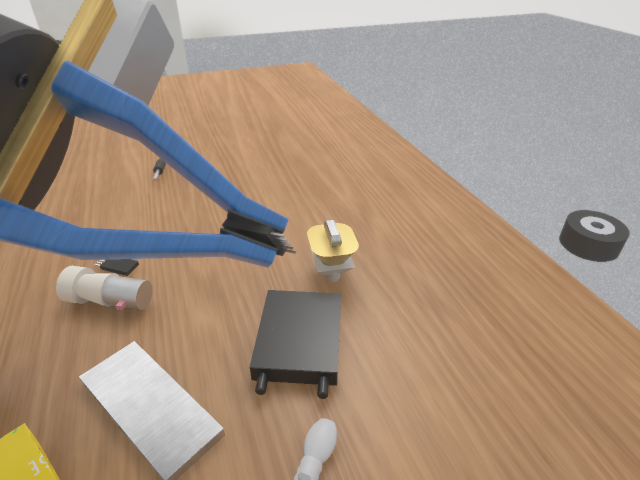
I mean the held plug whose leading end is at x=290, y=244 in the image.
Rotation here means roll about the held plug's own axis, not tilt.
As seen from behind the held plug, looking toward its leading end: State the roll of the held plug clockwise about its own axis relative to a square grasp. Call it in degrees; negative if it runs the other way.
-16.0
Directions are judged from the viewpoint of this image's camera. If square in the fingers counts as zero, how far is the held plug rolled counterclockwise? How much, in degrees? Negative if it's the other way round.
-16.0
